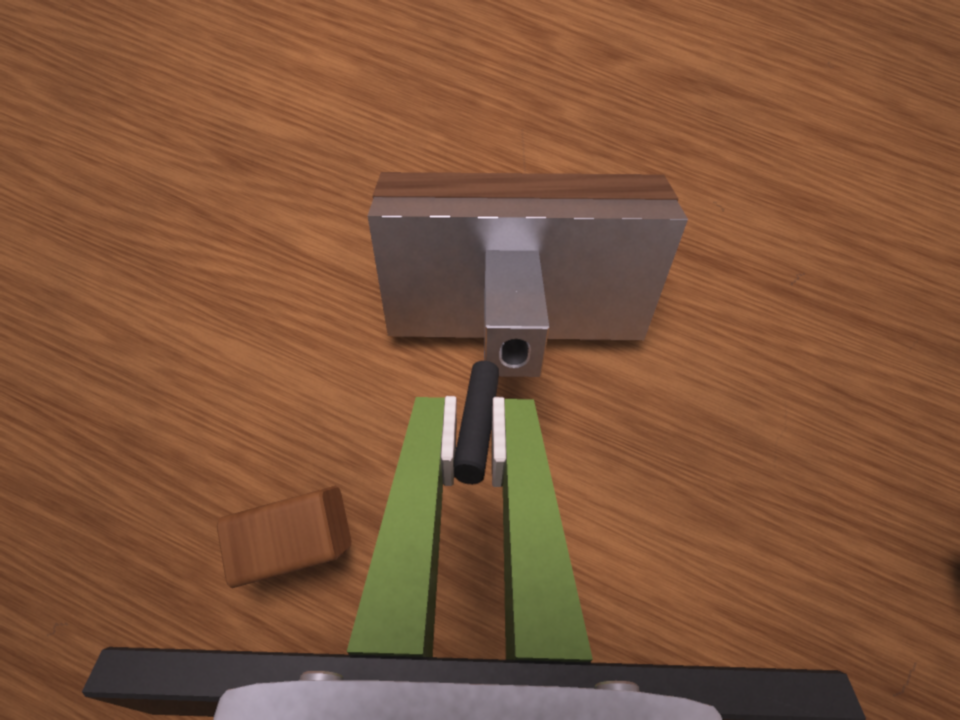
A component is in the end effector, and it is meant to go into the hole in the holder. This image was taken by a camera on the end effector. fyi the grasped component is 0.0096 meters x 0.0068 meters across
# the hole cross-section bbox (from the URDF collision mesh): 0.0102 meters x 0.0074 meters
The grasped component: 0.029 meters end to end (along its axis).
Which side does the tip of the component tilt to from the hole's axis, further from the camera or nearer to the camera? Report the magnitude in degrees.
Nearer, 1 degree

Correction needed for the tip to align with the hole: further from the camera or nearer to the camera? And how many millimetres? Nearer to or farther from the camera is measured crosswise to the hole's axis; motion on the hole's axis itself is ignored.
Further, 5.8 mm

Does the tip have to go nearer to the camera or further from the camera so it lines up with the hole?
Further

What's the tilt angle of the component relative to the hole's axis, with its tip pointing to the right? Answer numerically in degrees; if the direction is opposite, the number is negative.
+7

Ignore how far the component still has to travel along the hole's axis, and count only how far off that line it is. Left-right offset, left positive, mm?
7.8 mm

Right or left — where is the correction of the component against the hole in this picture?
Right
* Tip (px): [485, 372]
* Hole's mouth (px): [514, 353]
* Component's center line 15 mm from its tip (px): [477, 420]
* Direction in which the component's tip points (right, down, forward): [0.15, -0.73, 0.66]
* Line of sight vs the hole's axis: 45 degrees
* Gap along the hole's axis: 12.1 mm
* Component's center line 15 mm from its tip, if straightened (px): [485, 420]
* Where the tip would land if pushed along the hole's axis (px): [485, 339]
